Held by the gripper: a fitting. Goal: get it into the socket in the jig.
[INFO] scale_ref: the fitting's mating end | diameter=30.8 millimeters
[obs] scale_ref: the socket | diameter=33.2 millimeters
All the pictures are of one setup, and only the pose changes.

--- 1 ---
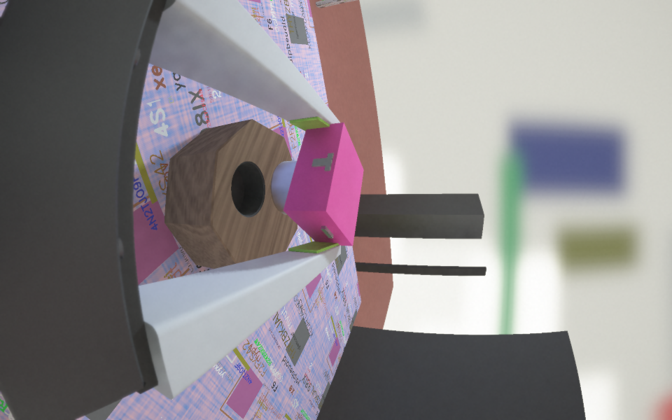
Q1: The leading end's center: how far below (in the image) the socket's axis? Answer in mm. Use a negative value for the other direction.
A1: 0.0
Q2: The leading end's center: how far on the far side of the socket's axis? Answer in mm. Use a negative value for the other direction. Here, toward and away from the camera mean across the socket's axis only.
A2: 0.0
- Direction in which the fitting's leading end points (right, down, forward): [-0.94, 0.00, 0.35]

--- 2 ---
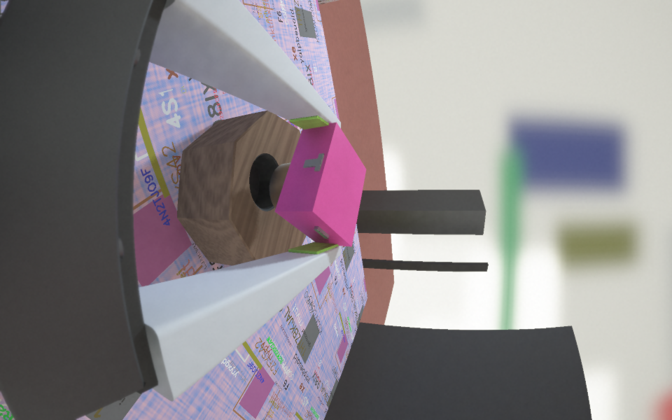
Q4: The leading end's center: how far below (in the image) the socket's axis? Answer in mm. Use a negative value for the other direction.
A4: +4.9
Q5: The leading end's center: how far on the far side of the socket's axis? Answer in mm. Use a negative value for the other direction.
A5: +2.3
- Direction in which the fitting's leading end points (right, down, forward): [-0.88, 0.02, 0.47]

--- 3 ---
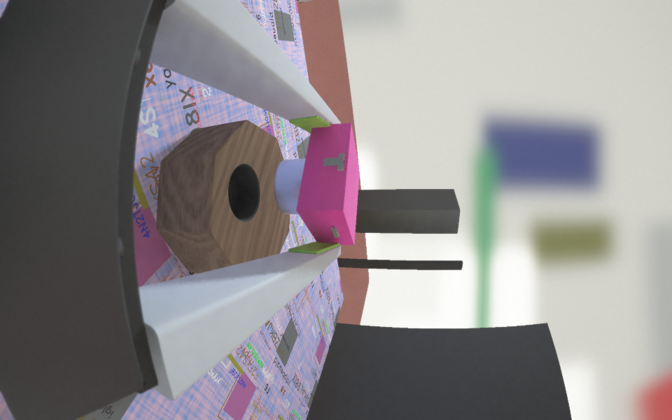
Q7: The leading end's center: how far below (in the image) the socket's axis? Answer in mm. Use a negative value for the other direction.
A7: -2.9
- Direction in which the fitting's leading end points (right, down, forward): [-0.98, -0.01, 0.19]

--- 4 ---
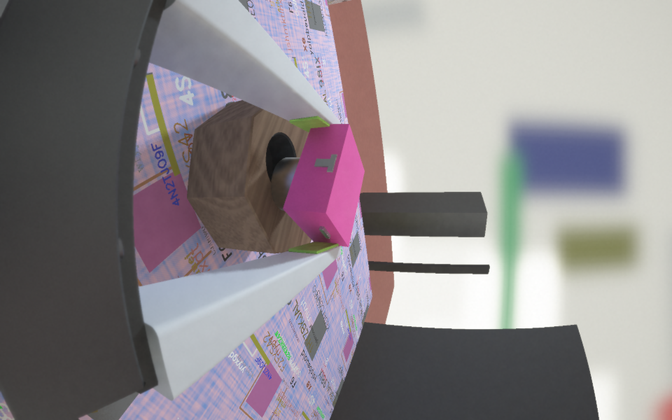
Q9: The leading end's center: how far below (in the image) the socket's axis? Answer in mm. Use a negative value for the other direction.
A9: +12.9
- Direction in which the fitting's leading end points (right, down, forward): [-0.94, -0.08, 0.33]

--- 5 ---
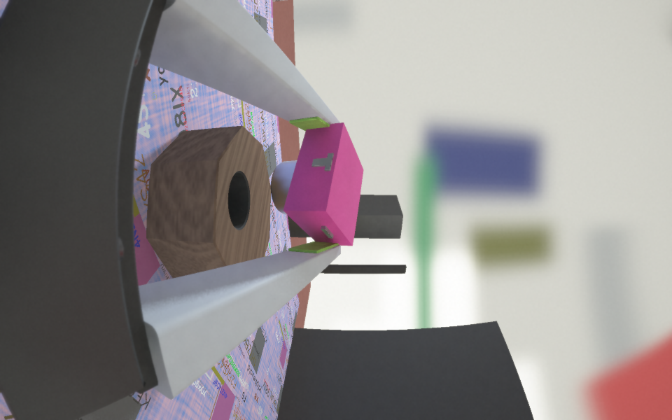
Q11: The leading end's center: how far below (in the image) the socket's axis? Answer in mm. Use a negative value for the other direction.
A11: -7.3
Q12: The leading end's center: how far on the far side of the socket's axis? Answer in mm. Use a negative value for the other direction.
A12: +2.3
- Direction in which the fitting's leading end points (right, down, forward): [-0.94, 0.00, 0.35]

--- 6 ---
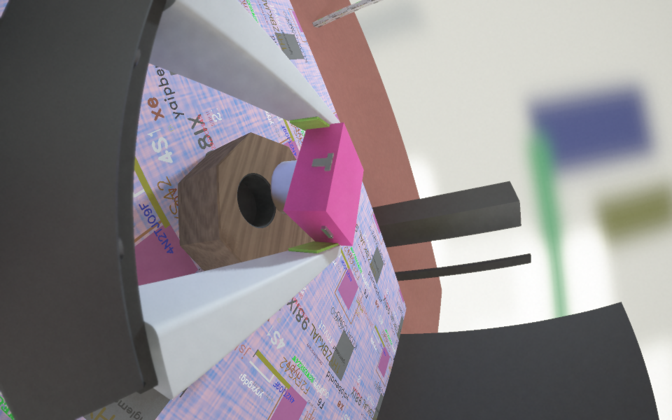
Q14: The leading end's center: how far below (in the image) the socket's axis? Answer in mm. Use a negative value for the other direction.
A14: -3.0
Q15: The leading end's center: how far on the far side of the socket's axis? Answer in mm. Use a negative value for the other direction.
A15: +0.7
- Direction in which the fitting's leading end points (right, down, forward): [-0.94, 0.00, 0.35]

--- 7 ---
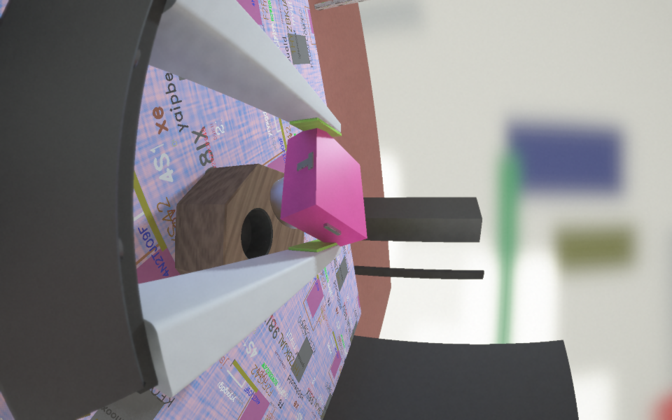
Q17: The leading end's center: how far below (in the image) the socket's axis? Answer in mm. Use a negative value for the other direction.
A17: -19.6
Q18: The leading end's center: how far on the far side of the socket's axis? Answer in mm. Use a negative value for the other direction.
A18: -2.4
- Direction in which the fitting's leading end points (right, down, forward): [-0.82, 0.32, 0.48]

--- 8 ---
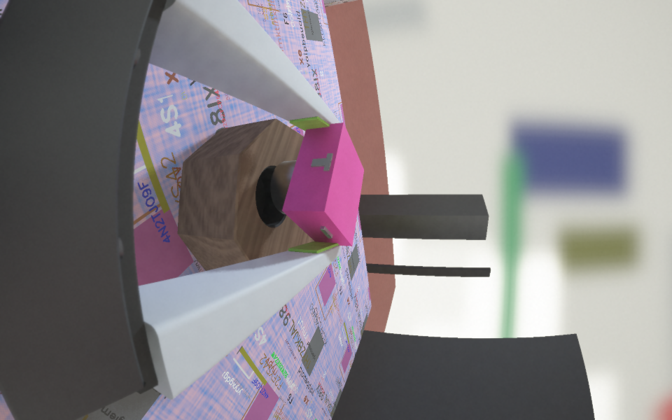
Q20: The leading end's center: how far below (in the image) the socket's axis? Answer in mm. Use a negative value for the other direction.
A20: -4.8
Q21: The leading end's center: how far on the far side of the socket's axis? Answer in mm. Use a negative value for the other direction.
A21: +7.3
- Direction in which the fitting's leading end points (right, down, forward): [-0.93, -0.01, 0.37]
